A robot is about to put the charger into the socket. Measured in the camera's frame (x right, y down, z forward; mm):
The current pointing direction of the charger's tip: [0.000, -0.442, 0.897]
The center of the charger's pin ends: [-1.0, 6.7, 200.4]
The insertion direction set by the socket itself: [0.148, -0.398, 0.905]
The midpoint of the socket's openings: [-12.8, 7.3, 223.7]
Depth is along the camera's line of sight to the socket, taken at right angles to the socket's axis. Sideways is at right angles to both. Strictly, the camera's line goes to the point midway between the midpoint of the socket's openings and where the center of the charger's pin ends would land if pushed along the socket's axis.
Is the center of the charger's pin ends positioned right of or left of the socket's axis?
Right
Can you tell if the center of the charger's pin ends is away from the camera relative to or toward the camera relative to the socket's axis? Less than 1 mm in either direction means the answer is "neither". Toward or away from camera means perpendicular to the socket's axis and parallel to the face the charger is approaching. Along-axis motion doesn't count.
Toward
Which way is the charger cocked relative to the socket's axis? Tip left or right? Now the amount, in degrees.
Left, 9 degrees
